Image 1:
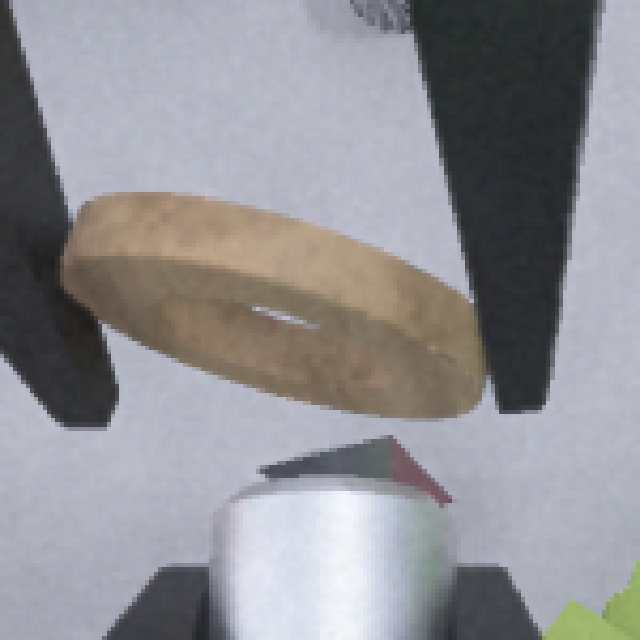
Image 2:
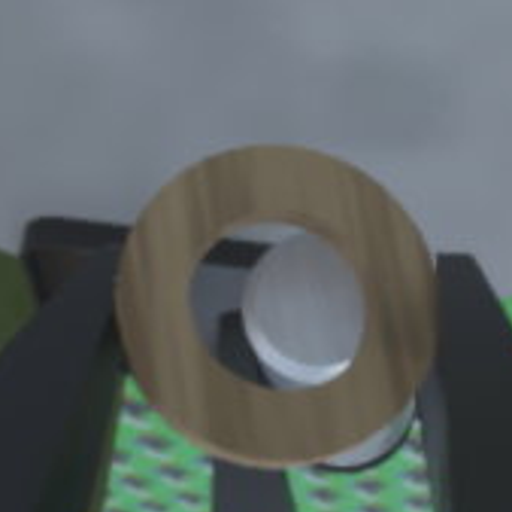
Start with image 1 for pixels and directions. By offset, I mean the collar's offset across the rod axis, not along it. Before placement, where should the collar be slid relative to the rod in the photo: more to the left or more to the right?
It should be slid more to the right.
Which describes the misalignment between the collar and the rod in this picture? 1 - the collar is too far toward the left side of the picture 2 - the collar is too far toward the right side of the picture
1
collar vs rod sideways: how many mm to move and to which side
6 mm, right
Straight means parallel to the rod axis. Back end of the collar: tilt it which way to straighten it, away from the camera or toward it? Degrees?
Away from the camera, 5°
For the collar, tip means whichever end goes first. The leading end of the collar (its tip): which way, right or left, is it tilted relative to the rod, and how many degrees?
Left, 14°
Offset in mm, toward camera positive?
4 mm
